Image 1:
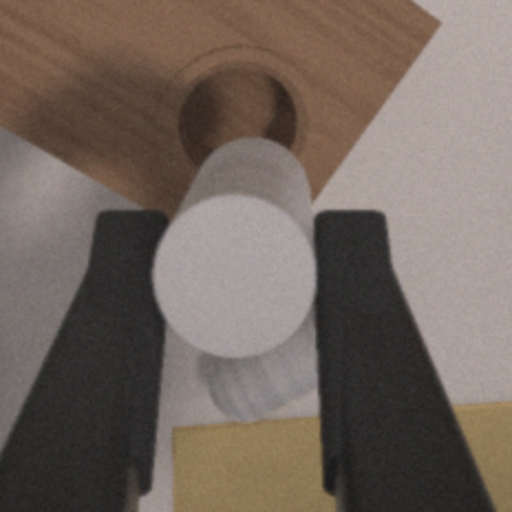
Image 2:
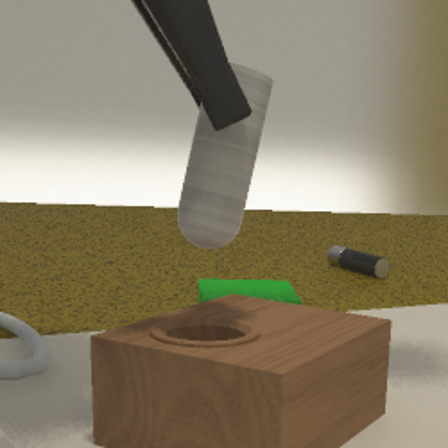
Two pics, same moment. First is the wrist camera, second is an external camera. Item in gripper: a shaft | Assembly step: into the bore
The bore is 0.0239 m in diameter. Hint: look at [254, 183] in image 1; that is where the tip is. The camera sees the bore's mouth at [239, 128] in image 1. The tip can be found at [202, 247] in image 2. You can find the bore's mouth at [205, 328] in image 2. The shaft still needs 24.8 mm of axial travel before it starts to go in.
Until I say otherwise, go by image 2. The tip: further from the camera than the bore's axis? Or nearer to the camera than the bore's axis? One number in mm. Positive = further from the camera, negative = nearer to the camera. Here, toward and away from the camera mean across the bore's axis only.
0.0
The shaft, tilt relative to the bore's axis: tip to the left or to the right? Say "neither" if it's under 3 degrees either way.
Left
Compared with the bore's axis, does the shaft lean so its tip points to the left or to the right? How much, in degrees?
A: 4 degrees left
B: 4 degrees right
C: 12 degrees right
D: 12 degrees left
D
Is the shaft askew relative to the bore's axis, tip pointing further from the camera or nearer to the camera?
Nearer
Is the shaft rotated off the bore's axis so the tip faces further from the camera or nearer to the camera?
Nearer
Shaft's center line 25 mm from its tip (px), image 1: [246, 219]
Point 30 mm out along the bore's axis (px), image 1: [258, 190]
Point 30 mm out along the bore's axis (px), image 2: [206, 230]
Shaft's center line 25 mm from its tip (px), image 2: [221, 164]
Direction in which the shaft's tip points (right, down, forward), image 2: [-0.23, 0.97, 0.08]
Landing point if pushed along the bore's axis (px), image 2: [202, 328]
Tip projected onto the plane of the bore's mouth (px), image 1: [239, 133]
